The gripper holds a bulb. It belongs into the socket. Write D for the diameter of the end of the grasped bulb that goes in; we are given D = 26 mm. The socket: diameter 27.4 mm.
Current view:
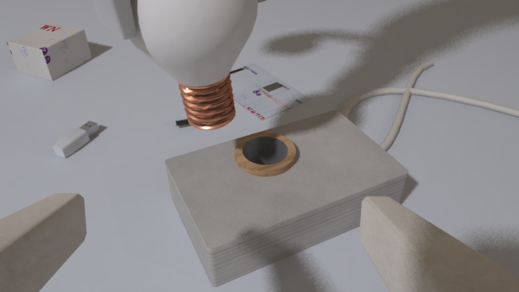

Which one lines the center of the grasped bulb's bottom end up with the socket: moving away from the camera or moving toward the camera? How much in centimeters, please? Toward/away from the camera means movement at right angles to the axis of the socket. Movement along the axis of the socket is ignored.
1.16 cm away
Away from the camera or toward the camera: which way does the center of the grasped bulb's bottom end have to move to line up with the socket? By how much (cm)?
1.16 cm away
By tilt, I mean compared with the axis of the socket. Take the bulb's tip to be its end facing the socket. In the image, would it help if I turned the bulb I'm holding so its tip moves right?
No
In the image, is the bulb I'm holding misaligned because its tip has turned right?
Yes
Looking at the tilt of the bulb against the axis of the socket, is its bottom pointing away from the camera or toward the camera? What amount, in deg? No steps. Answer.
1° away
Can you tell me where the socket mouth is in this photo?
(265, 150)
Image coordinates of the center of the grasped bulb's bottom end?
(211, 116)
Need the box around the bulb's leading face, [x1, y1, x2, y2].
[189, 103, 234, 130]
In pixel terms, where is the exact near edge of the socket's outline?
(266, 164)
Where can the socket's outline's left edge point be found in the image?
(242, 150)
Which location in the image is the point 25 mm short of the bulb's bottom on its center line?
(203, 74)
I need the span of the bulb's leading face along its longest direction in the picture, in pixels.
45
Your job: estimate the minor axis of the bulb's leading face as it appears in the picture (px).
25
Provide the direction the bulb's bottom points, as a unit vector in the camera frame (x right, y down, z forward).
[0.09, 0.77, 0.63]
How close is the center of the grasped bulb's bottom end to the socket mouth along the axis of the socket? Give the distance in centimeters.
3.29 cm
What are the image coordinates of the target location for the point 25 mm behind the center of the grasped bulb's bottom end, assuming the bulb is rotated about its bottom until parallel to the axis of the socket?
(208, 73)
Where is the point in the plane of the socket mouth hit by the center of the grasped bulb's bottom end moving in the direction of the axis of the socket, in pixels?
(216, 164)
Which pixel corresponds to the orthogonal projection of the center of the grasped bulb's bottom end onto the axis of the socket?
(265, 102)
